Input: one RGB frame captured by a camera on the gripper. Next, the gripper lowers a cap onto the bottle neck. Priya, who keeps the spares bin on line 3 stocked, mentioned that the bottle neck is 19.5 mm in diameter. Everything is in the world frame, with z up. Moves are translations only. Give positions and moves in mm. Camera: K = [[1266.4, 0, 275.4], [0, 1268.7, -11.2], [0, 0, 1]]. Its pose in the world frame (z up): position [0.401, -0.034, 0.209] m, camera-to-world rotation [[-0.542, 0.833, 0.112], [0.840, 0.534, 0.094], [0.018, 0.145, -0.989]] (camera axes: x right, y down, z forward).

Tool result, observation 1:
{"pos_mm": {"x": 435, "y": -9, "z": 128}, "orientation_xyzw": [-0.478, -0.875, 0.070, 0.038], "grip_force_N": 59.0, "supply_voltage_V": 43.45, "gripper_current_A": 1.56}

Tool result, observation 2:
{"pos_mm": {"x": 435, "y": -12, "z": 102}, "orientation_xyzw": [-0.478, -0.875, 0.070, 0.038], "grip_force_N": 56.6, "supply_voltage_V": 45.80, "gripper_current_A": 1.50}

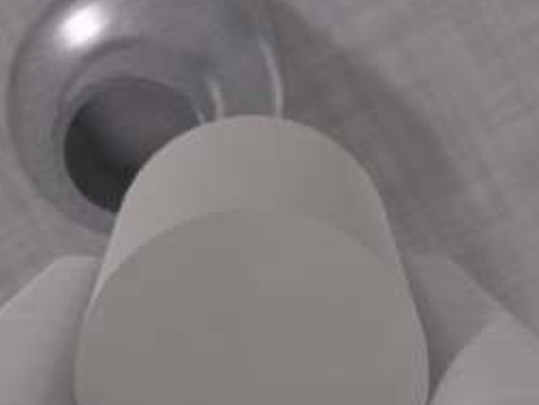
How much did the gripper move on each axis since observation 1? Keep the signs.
{"x": 0, "y": -3, "z": -26}

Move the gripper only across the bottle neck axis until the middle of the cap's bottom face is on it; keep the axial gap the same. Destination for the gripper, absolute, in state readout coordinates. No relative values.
{"x": 444, "y": -24, "z": 102}

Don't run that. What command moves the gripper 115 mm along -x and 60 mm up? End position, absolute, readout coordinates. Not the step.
{"x": 320, "y": -12, "z": 162}
